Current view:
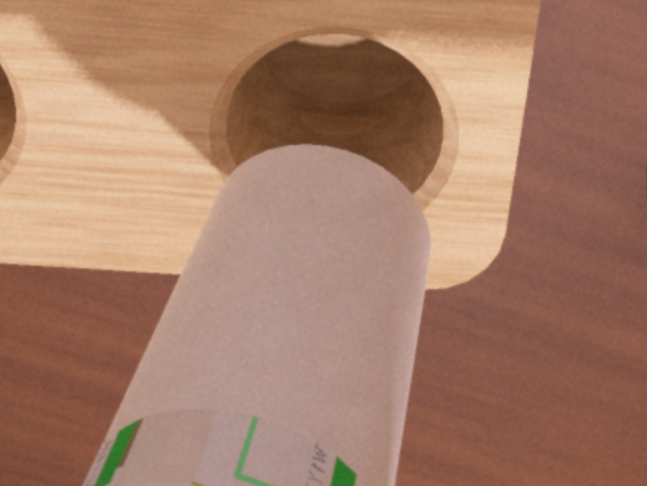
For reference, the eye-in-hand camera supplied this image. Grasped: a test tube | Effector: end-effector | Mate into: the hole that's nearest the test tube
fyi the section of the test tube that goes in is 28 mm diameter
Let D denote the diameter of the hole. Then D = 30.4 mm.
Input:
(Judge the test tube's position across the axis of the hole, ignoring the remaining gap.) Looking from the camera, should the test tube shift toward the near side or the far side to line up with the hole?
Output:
Near side
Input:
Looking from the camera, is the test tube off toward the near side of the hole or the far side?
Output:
Far side
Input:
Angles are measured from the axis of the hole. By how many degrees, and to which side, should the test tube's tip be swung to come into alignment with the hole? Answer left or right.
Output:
8.3 degrees, left
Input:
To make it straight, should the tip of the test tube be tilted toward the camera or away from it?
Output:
The tip should be tilted 4.5° away from the camera.
